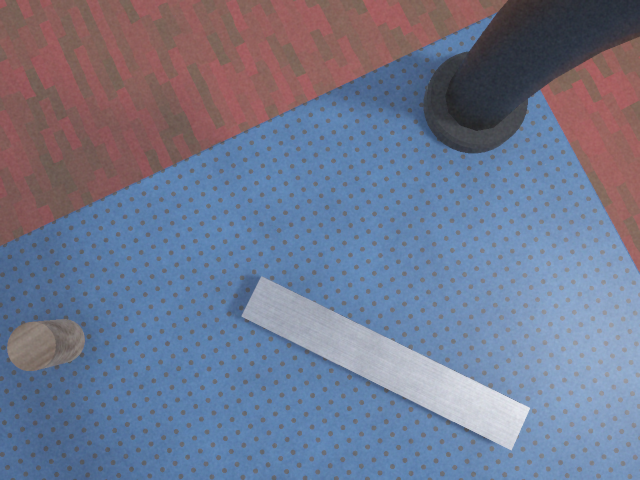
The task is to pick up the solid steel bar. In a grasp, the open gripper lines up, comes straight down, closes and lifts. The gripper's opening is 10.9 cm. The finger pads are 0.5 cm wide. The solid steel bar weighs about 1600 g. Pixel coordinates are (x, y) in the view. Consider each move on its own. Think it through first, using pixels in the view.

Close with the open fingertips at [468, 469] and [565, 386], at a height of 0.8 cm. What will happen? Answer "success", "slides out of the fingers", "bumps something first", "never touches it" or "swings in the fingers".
Way in: clear.
The fingers overlap it by 1.3 cm from their tips.
They meet a corner or a slope.
That's too steep for friction to hold.
Answer: slides out of the fingers

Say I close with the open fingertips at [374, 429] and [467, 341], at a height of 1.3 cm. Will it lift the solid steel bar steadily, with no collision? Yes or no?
Way in: clear.
The fingers overlap it by 0.8 cm from their tips.
Width at the pads: 4.2 cm
Once gripped, the pads press on it about 20° from head-on.
Weight: about 1600 g
Center of mass: [383, 360], 3.9 cm horizontally from the middle of where it's gripped
That's more twist than the pads can resist.
Answer: No
